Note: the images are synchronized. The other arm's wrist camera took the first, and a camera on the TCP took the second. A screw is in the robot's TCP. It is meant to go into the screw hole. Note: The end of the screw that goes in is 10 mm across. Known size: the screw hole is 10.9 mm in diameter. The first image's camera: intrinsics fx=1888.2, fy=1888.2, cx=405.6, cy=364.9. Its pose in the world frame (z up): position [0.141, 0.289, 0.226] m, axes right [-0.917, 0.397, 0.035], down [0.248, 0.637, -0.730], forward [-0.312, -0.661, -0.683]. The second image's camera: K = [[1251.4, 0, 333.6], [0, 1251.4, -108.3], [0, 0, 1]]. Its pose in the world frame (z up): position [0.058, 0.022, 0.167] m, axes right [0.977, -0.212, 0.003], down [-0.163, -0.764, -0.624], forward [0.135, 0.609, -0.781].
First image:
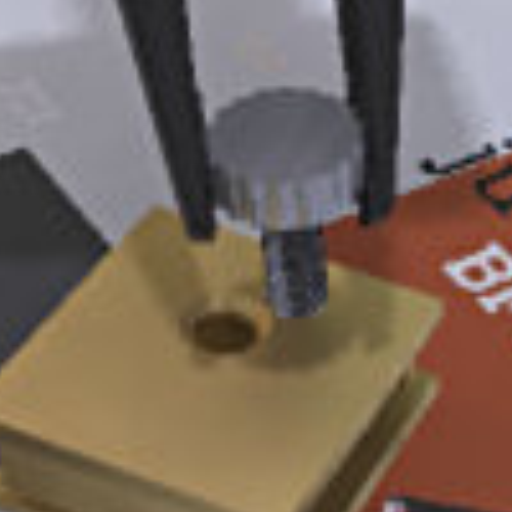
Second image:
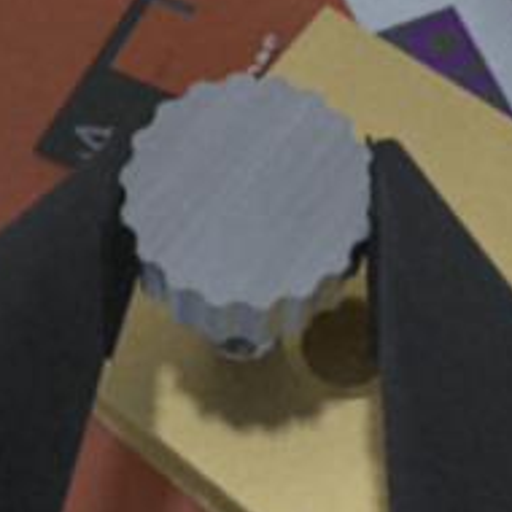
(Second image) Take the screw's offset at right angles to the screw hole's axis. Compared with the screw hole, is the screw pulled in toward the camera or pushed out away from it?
Pushed out

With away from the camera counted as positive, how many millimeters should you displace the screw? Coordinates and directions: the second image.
-1.4 mm

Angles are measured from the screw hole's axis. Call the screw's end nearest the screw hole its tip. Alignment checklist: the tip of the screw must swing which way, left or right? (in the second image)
right

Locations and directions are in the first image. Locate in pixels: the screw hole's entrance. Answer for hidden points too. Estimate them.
(225, 323)

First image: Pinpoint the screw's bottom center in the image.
(298, 300)

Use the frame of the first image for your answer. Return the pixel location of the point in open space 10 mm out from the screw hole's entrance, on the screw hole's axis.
(223, 276)

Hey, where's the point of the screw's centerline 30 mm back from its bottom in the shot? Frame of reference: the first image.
(284, 153)

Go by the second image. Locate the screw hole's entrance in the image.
(346, 334)

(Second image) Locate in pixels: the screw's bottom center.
(243, 317)

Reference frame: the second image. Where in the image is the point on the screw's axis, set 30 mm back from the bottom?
(248, 200)

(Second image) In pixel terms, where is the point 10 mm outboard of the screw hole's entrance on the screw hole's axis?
(347, 302)

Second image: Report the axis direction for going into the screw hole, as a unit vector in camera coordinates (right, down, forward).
[0.00, 0.62, 0.78]

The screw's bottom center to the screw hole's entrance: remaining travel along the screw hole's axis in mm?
3.8 mm

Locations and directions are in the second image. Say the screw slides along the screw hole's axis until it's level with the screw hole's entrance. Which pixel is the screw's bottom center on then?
(244, 329)

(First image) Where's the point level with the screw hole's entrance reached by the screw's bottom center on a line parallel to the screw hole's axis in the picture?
(298, 318)

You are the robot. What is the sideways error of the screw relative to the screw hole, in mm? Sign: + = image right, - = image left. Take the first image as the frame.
+11.8 mm

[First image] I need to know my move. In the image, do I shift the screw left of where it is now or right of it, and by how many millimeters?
Left of it, 11.8 mm
